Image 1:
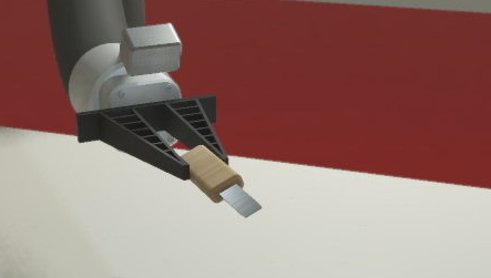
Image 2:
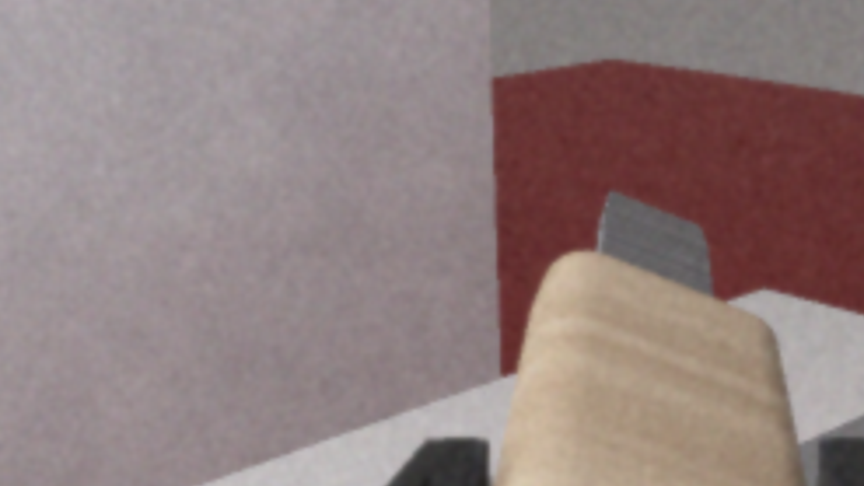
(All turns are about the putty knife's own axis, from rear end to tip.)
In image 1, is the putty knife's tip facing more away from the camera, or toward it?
toward

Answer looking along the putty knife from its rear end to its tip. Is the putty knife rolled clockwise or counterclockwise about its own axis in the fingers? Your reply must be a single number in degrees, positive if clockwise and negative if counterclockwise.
23
